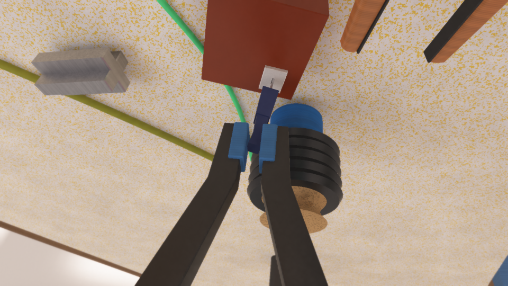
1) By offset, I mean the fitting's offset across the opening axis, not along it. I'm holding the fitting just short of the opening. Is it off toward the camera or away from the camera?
It's off toward the camera.

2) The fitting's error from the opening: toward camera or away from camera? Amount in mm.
Toward camera, 1 mm.

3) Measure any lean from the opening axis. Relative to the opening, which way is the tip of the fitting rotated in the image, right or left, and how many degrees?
Right, 7 degrees

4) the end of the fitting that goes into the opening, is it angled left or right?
right

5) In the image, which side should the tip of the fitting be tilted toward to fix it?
Left
